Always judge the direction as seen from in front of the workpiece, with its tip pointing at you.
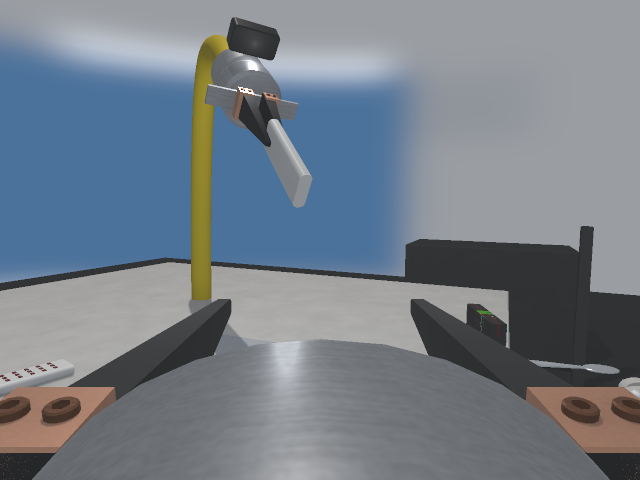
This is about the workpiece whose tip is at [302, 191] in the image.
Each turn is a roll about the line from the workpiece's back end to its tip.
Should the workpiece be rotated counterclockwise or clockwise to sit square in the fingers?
Clockwise
